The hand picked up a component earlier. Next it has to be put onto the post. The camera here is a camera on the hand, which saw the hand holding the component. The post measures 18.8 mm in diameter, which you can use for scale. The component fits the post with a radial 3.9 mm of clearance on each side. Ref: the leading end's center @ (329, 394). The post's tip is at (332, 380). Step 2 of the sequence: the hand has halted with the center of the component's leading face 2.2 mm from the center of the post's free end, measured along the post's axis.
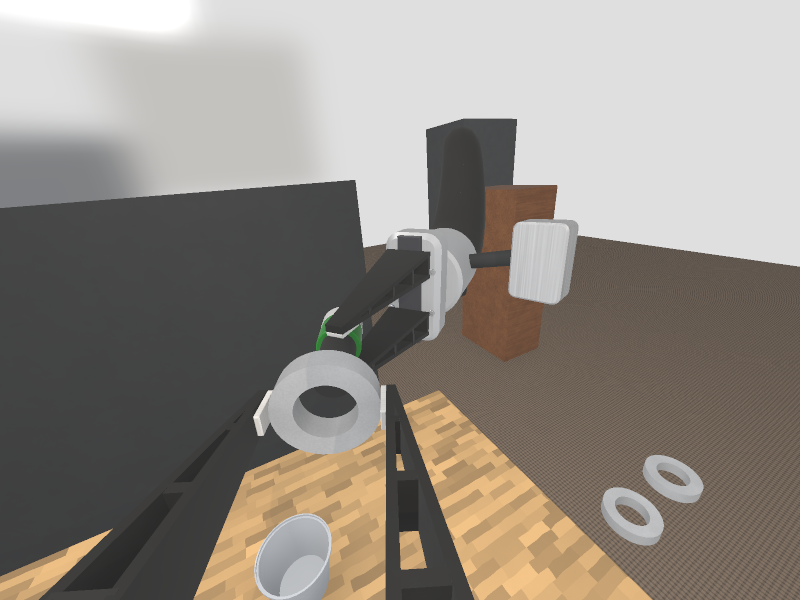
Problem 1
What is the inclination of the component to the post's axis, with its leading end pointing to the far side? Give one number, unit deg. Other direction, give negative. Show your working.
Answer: If it were straight, the component would be seen about 39° from end-on
It's seen about 39° from end-on
Its tail end leans 39 - 39 = 0°
=> 0
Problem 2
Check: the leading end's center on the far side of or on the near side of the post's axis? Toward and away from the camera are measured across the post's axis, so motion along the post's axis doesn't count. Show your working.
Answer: Leading end at (329, 394), post at (332, 380)
Gap along the axis ≈ 2.2 mm
Pushed straight on, it lands at (329, 391)
Its miss has a component of 10.6 px to the far side
Scale that way ≈ 1.85 px/mm
Offset = 10.6 / 1.85 = 5.7 mm
=> Far side
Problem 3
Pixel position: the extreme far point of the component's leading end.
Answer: (322, 433)
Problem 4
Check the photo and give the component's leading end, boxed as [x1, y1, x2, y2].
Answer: [276, 349, 380, 433]
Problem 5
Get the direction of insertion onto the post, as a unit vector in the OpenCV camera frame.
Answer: [-0.09, -0.36, 0.93]
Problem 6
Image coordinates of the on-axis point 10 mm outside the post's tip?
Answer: (330, 395)
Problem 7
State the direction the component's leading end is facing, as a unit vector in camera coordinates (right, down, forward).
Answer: [-0.09, -0.36, 0.93]
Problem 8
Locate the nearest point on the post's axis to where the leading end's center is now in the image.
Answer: (332, 383)
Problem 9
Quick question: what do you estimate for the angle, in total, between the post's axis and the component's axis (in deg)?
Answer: 0°
